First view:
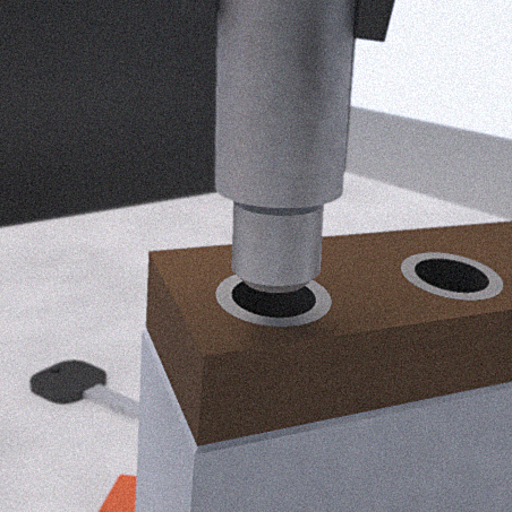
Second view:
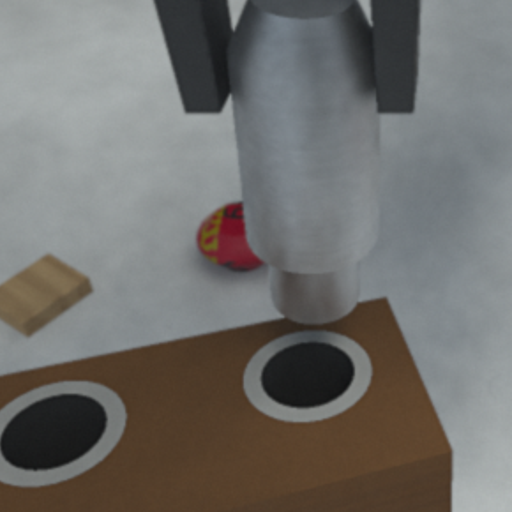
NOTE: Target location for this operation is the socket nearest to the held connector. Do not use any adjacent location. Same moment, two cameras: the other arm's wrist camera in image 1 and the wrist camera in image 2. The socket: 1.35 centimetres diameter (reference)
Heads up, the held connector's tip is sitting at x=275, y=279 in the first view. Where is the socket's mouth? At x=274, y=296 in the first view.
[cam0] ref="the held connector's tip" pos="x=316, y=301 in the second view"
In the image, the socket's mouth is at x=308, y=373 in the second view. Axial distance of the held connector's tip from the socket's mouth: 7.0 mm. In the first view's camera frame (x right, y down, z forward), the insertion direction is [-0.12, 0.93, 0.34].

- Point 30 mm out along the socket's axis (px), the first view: x=293, y=114
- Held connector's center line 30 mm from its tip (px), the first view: x=284, y=74
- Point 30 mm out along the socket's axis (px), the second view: x=288, y=203
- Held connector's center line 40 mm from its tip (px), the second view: x=305, y=61
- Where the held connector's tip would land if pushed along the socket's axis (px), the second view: x=319, y=336
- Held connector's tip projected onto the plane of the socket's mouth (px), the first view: x=271, y=321

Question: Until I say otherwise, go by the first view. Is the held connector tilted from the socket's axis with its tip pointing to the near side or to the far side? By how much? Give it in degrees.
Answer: Near side, 4 deg

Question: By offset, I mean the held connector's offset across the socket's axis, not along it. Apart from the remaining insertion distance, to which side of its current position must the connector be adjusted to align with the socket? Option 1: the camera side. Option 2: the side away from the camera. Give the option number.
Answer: 2

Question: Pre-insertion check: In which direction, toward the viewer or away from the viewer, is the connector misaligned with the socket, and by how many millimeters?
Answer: Toward the viewer, 7.9 mm

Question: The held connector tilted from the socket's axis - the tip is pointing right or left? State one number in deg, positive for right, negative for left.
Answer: 3

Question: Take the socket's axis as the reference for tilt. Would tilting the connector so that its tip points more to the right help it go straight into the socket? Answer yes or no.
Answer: no

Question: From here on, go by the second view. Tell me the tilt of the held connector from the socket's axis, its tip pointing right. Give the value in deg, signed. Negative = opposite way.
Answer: -2

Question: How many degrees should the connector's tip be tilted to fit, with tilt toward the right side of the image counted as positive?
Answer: 2°

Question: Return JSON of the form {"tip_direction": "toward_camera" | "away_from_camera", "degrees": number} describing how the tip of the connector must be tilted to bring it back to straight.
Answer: {"tip_direction": "toward_camera", "degrees": 4}

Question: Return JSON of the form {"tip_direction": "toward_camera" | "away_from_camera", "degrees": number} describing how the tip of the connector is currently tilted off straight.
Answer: {"tip_direction": "away_from_camera", "degrees": 4}
